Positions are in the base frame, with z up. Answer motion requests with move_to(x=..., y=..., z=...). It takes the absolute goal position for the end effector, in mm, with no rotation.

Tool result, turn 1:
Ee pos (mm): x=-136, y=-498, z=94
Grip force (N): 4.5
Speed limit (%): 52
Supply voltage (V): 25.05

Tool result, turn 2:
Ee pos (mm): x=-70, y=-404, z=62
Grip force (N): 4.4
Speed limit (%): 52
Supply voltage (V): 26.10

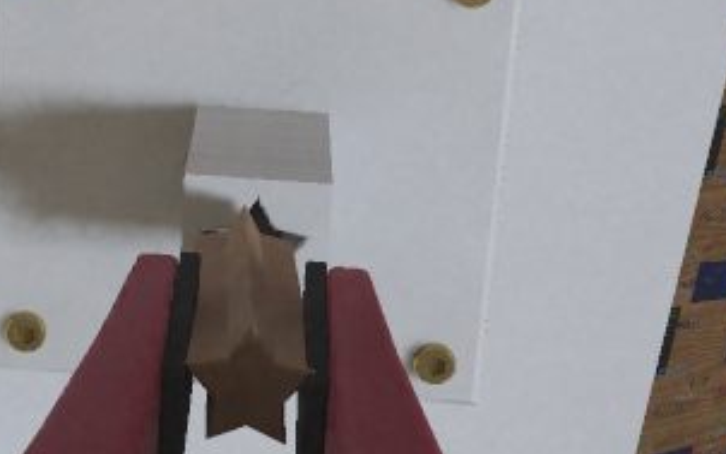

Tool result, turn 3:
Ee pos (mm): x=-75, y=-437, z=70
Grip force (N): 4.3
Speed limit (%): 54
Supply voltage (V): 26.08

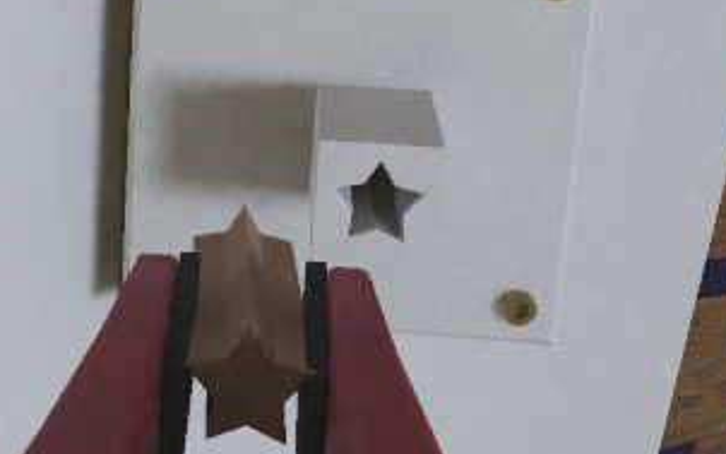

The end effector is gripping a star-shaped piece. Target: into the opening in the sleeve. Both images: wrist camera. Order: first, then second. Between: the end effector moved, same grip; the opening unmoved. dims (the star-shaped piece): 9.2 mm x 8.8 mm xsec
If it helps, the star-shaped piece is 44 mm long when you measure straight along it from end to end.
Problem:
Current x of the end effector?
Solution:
-75 mm
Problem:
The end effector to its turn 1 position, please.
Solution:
move_to(x=-136, y=-498, z=94)
